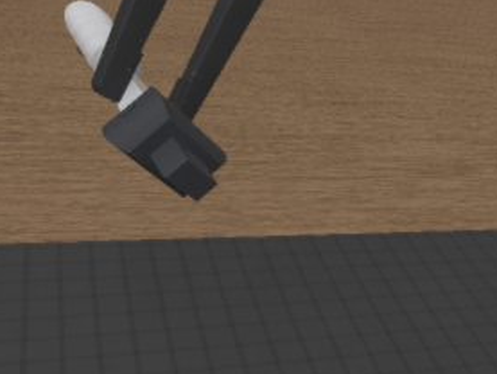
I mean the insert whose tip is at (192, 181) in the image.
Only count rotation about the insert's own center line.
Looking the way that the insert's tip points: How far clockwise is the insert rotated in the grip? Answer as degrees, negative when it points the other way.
-11
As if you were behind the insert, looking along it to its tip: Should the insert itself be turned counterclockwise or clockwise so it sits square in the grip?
Clockwise
